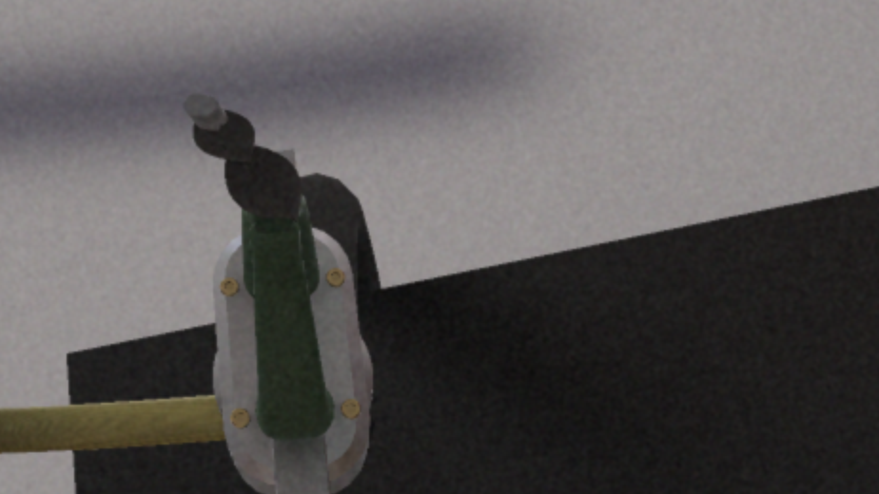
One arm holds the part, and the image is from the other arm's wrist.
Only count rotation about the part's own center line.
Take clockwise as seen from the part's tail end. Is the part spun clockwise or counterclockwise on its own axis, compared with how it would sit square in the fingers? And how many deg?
16° counterclockwise
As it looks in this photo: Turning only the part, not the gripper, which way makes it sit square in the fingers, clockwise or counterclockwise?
Counterclockwise
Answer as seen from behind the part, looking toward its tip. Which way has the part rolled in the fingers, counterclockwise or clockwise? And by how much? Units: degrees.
16° counterclockwise
